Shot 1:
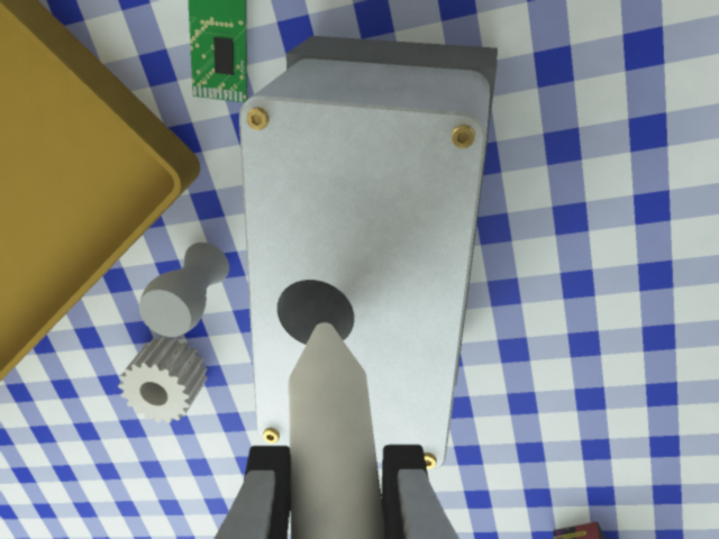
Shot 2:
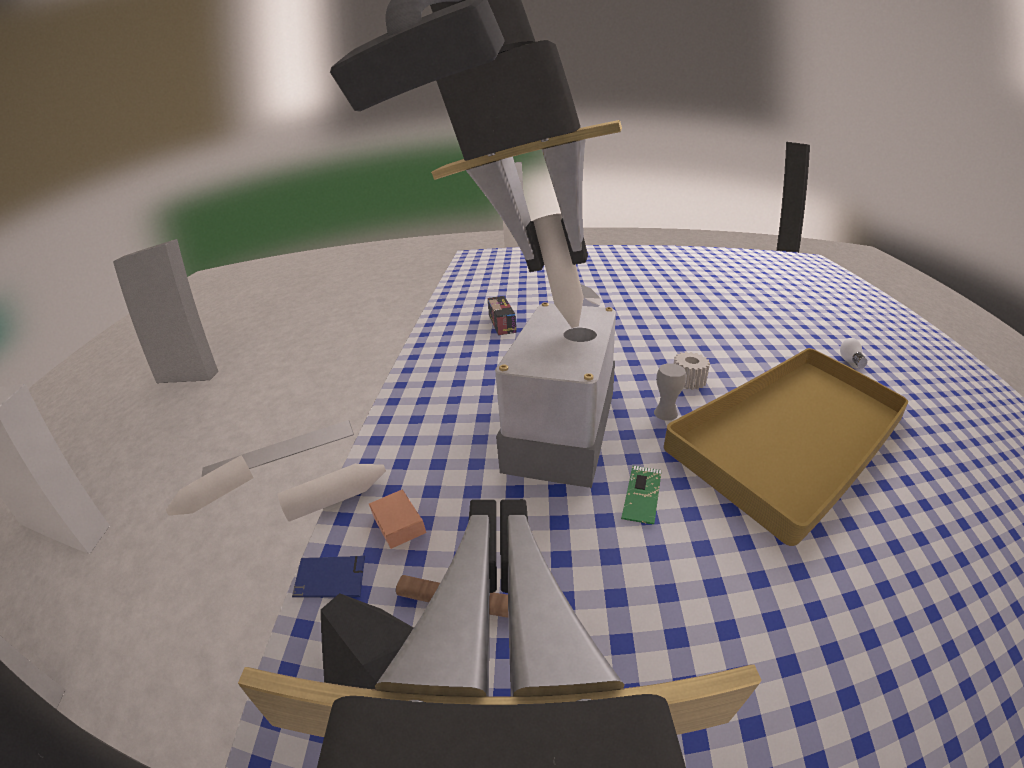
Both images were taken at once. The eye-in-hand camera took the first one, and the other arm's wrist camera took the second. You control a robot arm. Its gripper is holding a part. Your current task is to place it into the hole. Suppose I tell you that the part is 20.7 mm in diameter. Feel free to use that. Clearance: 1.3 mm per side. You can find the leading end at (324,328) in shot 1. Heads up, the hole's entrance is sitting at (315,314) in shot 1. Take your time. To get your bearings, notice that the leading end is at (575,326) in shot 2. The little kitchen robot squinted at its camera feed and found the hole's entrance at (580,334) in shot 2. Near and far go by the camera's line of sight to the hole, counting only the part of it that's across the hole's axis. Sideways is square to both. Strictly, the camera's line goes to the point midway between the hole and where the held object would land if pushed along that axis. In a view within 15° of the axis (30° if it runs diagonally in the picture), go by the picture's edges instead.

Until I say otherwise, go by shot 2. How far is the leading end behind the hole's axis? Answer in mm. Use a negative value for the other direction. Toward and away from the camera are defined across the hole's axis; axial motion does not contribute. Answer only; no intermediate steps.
+2
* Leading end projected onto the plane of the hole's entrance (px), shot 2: (575,333)
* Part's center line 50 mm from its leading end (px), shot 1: (335,491)
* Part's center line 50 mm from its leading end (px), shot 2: (557,256)
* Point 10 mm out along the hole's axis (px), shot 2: (580,321)
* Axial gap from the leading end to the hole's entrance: 5 mm

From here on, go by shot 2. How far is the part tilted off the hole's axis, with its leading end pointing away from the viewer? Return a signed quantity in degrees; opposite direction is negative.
-17

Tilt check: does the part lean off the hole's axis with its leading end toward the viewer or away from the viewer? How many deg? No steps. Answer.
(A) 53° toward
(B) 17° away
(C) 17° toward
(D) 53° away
C
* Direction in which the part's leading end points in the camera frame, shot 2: [0.25, 0.95, 0.21]
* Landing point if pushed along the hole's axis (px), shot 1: (328,319)
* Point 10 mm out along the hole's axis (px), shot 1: (306,333)

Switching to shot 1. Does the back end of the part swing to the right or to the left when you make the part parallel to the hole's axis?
Left
